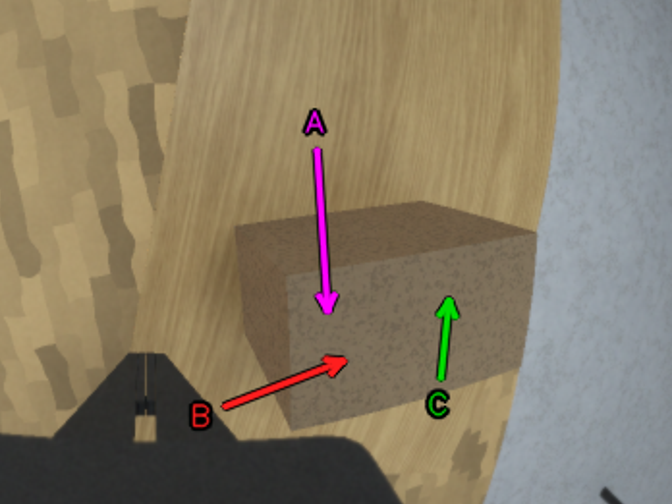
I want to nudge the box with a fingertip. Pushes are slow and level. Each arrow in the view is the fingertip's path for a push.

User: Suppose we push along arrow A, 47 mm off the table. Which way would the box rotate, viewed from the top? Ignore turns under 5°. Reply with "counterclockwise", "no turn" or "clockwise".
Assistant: counterclockwise
